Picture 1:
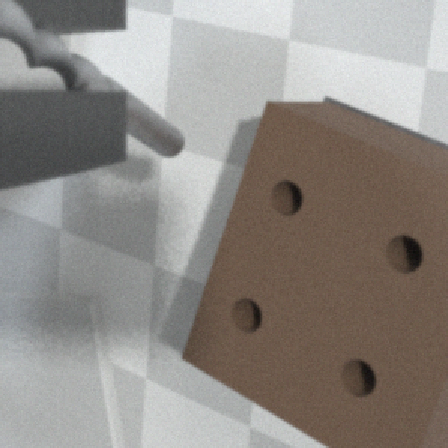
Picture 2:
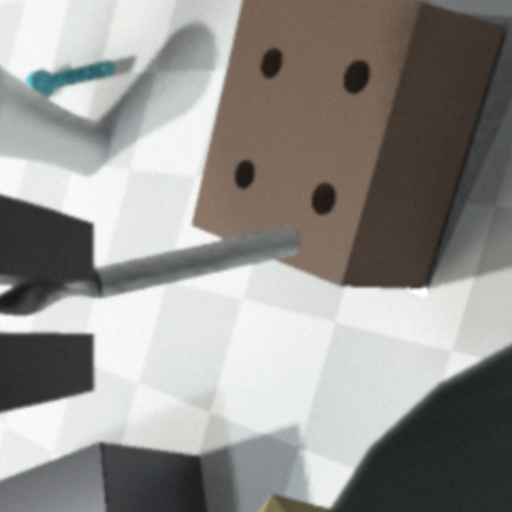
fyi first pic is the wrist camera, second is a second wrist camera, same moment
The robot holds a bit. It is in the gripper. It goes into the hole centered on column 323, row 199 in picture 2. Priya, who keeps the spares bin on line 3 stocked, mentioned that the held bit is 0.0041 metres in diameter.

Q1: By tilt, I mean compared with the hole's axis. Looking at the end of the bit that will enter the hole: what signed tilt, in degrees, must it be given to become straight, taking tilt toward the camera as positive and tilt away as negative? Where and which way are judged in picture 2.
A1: -15°
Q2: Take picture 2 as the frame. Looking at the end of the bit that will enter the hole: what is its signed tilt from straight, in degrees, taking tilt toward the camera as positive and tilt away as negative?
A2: 15°
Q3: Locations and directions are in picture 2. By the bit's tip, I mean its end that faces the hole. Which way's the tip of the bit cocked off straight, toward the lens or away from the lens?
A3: Toward
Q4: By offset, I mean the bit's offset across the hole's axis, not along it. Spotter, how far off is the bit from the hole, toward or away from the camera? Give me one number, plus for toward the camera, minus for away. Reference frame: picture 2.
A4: +10.0 mm
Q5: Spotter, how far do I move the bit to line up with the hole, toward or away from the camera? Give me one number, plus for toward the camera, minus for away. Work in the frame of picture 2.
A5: -10.0 mm
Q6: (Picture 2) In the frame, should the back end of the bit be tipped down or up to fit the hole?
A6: up
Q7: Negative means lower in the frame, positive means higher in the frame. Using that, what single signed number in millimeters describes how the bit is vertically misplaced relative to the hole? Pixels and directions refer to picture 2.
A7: -6.1 mm
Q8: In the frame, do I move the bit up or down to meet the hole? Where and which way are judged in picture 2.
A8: up
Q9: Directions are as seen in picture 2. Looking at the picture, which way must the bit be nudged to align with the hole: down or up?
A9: Up
